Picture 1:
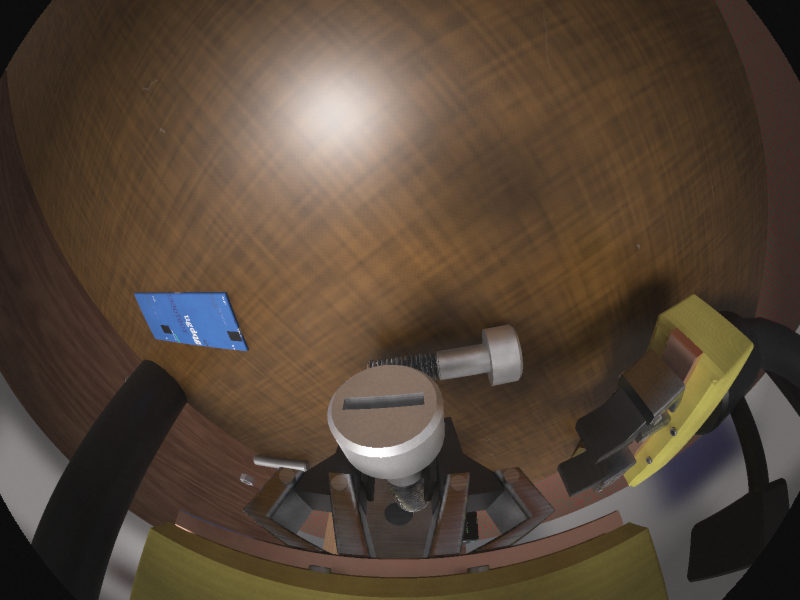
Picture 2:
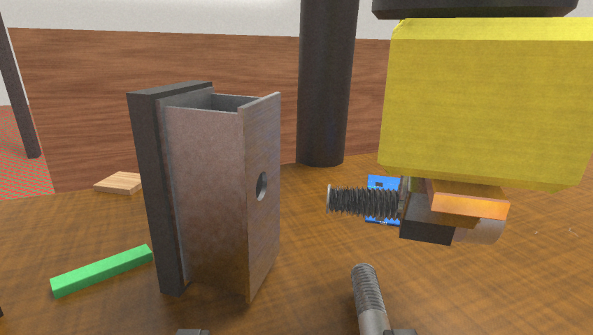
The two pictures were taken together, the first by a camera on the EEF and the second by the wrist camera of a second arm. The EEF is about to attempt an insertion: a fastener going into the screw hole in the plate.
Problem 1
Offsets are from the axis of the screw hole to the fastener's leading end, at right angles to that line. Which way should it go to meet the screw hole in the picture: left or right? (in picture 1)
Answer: Left

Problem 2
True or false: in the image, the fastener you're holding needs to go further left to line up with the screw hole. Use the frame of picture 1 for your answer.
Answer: True

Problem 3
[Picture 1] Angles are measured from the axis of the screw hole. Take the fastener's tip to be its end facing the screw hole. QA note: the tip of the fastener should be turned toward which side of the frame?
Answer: Left

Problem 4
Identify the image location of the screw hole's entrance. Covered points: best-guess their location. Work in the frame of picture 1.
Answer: [398, 513]

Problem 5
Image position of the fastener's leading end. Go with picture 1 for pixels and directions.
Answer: [413, 497]

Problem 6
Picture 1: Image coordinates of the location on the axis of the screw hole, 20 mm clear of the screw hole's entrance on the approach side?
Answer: [399, 504]

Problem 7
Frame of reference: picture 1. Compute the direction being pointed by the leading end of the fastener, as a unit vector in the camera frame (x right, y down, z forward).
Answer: [0.14, 0.87, 0.47]

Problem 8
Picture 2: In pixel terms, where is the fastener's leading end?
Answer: [326, 199]

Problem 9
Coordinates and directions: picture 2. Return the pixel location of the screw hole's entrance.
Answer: [261, 186]

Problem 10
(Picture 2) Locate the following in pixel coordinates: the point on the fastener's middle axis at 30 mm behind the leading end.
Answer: [387, 204]

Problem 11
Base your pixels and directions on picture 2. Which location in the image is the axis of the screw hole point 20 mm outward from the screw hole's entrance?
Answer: [296, 191]

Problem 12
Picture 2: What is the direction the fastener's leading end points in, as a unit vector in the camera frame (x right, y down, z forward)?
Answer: [-0.99, -0.07, 0.12]

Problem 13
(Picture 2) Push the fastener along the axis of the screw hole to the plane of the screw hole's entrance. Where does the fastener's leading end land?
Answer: [257, 187]

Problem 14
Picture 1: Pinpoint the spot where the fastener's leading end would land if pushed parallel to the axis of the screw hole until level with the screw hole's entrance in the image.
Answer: [409, 516]
